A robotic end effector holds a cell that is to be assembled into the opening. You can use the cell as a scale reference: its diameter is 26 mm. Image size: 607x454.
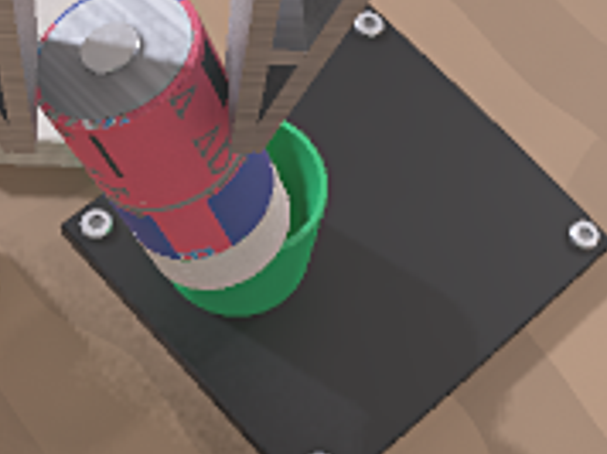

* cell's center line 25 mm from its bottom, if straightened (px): x=227, y=154
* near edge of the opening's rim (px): x=236, y=247
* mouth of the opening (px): x=245, y=180
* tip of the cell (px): x=218, y=223

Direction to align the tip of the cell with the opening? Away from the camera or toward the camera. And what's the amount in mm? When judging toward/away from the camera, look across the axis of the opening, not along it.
away, 14.9 mm

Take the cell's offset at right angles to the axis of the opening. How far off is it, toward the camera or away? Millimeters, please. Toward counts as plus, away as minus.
+14.9 mm
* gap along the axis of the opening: 10.5 mm
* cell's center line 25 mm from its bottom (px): x=171, y=146
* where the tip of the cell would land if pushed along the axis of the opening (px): x=215, y=248

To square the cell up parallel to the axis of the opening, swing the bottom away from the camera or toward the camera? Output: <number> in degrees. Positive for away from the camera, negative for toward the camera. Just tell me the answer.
2

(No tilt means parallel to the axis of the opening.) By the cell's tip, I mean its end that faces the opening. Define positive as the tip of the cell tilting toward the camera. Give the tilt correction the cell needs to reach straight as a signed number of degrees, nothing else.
-2
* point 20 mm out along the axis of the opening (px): x=254, y=126
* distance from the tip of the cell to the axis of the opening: 15.4 mm
